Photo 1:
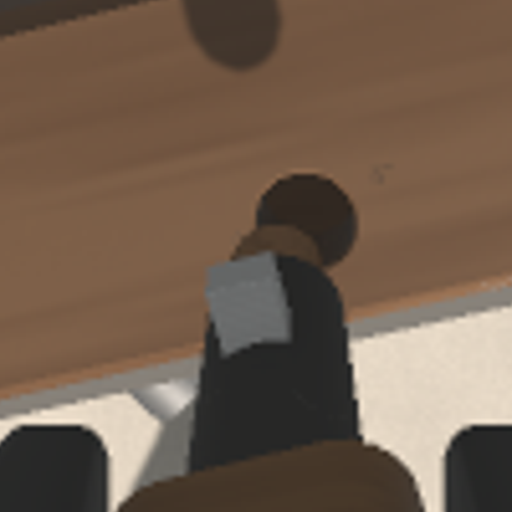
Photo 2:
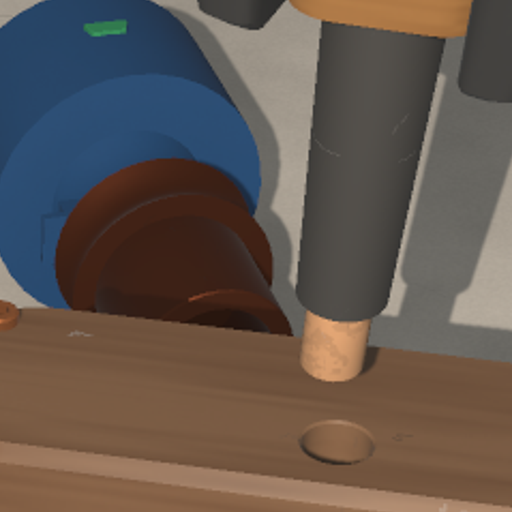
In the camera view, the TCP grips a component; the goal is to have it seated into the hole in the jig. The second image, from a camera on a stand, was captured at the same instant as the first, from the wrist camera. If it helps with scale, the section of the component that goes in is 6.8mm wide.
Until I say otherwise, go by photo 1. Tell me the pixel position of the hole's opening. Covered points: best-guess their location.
(305, 222)
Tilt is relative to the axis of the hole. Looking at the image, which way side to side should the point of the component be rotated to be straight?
Right
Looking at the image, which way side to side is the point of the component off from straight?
Left
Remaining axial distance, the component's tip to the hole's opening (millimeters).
10 mm
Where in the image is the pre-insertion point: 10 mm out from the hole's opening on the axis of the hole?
(297, 266)
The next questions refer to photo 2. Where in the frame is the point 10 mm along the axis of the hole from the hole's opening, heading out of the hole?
(345, 363)
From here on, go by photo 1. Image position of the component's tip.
(276, 265)
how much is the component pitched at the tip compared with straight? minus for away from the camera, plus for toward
+3°
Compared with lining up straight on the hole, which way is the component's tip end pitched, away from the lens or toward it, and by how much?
Toward the lens, 3°
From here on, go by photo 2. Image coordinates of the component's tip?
(331, 362)
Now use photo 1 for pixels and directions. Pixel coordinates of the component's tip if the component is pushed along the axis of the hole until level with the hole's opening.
(285, 223)
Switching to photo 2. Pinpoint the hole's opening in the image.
(337, 442)
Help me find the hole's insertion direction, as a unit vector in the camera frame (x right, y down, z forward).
[0.00, 0.75, 0.66]
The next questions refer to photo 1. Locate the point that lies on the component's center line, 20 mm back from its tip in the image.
(276, 386)
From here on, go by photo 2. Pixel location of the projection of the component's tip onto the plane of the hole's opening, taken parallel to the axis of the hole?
(323, 438)
